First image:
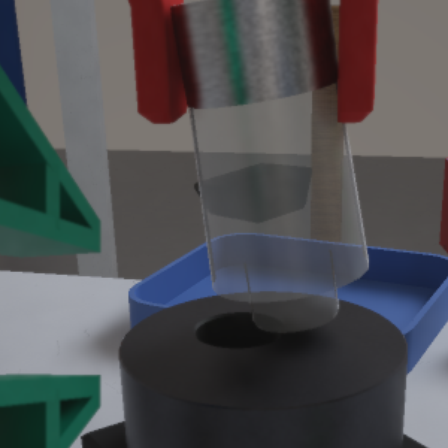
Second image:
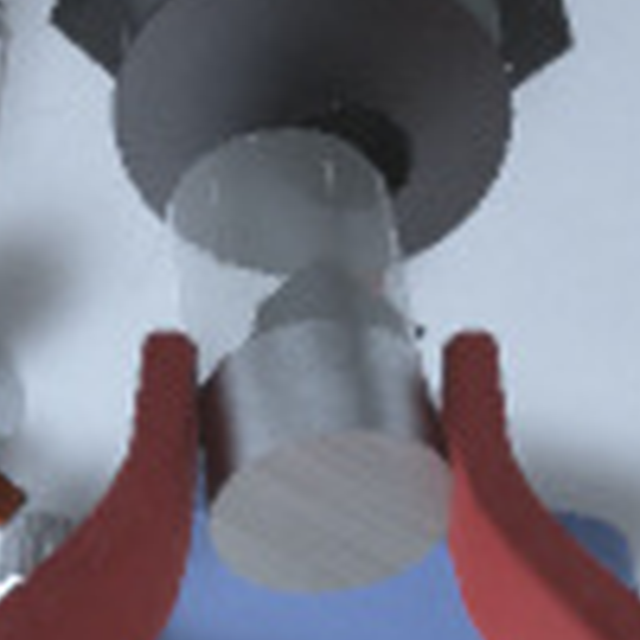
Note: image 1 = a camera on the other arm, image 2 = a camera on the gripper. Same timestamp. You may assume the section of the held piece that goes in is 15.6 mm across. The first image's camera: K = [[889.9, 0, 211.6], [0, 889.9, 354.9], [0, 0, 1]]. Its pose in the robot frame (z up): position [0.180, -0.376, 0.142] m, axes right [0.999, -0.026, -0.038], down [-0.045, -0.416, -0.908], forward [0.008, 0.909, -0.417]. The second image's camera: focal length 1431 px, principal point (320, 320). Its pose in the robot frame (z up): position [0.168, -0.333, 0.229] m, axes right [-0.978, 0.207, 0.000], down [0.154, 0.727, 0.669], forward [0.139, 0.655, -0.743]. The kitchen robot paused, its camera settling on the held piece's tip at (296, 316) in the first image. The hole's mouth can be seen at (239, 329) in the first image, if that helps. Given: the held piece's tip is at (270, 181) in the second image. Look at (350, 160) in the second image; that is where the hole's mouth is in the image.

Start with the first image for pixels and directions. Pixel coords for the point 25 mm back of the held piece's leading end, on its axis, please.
(276, 181)
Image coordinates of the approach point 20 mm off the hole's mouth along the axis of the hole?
(236, 223)
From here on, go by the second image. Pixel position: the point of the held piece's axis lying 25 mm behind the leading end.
(295, 312)
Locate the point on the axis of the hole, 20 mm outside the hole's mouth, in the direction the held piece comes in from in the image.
(353, 259)
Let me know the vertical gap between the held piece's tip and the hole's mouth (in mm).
2.1
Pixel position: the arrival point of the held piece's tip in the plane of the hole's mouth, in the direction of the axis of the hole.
(271, 172)
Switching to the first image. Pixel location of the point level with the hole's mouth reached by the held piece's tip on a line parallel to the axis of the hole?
(296, 327)
